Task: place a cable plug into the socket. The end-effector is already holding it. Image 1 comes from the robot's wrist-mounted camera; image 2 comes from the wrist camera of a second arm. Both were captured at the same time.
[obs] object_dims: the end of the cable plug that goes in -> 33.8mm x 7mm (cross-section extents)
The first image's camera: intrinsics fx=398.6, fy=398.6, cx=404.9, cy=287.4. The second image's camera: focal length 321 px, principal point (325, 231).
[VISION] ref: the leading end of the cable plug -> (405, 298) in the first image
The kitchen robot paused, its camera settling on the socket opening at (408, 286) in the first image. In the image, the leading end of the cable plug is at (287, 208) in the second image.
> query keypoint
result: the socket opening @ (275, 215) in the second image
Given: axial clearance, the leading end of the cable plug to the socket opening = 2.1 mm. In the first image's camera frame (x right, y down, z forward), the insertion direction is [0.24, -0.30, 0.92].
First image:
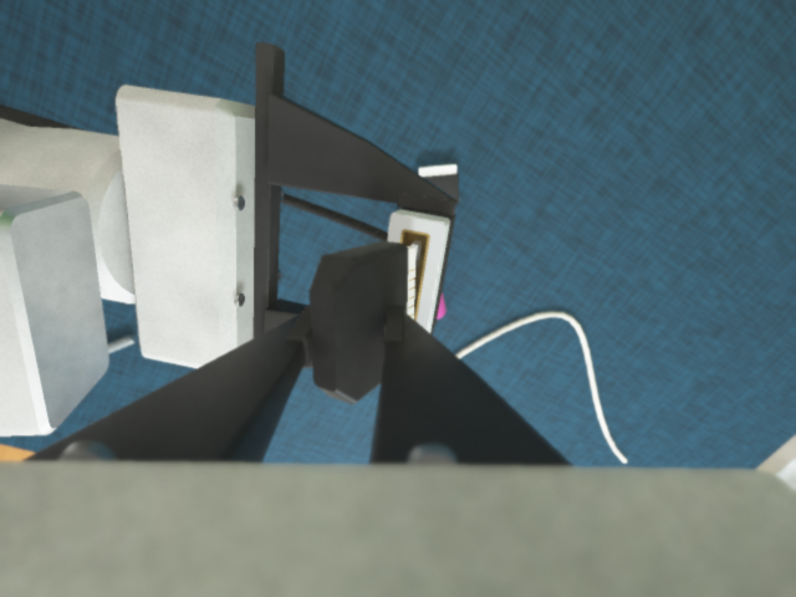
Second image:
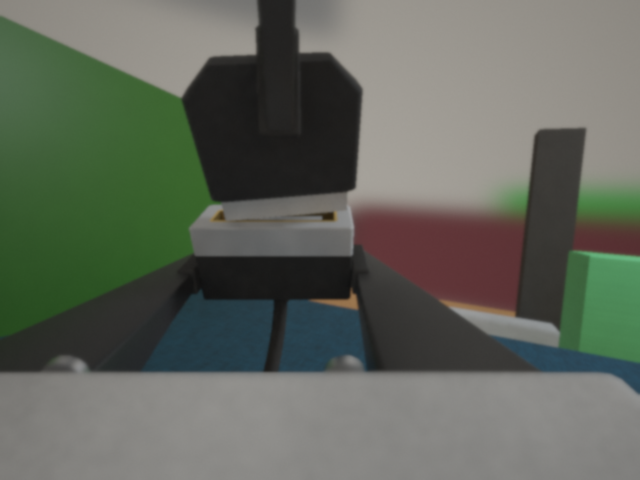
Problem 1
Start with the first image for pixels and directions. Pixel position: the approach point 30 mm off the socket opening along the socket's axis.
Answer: (380, 321)
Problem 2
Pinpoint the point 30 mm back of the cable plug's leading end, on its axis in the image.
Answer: (347, 328)
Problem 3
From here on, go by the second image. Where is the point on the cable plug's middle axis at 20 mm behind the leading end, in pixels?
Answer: (280, 144)
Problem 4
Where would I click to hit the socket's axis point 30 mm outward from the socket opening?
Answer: (267, 105)
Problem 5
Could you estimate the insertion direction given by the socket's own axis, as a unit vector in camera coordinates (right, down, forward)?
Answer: [0.00, 0.90, 0.43]
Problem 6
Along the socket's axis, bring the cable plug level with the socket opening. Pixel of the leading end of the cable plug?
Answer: (287, 215)
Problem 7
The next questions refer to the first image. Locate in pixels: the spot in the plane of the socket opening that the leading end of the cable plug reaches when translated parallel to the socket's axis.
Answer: (406, 296)
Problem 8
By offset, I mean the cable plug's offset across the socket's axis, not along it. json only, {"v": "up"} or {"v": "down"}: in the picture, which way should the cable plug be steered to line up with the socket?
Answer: {"v": "up"}
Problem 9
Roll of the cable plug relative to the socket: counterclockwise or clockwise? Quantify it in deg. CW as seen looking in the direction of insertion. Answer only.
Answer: counterclockwise, 8°
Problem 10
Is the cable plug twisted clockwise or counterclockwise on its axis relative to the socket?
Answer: counterclockwise
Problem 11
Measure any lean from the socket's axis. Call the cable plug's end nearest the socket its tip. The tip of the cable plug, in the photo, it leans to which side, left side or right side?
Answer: right
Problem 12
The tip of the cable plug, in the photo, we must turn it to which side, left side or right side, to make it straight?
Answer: left
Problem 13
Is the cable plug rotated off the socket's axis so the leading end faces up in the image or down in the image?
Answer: down
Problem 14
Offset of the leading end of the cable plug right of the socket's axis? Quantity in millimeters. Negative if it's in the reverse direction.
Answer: -0.4
